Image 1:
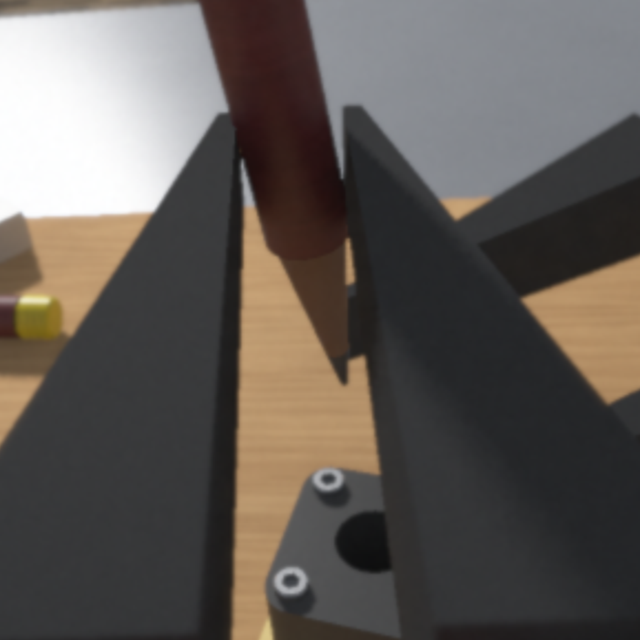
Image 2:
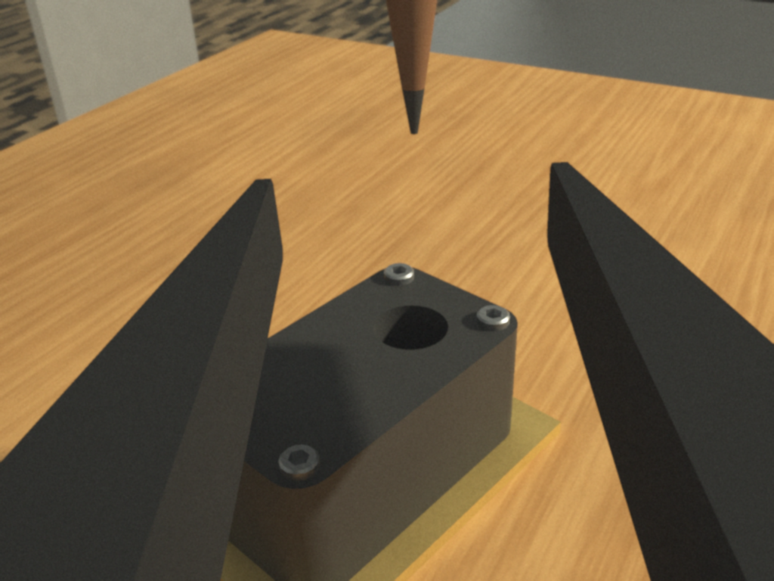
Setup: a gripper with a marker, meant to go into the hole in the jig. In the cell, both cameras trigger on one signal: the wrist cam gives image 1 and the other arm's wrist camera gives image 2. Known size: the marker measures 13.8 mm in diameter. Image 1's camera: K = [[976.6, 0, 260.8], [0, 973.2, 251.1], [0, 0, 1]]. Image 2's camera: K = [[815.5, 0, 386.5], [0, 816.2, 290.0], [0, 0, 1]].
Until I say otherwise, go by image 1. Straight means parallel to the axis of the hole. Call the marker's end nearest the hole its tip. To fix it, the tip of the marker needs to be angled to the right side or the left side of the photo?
It needs to be angled to the left side.
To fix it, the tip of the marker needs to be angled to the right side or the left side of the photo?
It needs to be angled to the left side.
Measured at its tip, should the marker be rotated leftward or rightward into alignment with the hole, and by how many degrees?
Leftward, 7°
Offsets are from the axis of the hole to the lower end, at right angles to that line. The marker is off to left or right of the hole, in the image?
Left
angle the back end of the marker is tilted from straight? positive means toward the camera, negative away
+3°
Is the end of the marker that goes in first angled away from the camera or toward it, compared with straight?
away
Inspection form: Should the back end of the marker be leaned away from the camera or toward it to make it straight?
The back end should be leaned 3° away from the camera.
